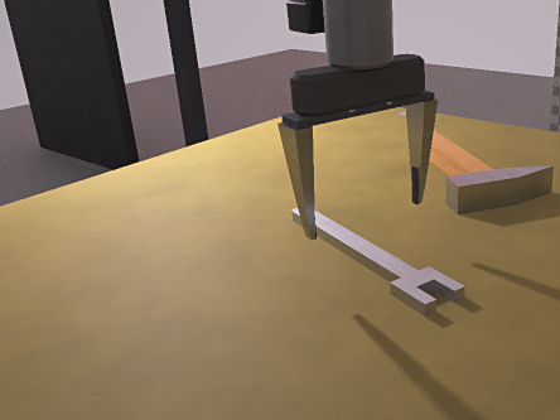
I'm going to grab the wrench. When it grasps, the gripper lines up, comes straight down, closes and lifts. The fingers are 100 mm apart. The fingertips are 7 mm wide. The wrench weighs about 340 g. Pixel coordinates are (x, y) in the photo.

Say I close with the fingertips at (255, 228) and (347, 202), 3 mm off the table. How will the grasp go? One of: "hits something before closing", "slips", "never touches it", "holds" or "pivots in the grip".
pivots in the grip
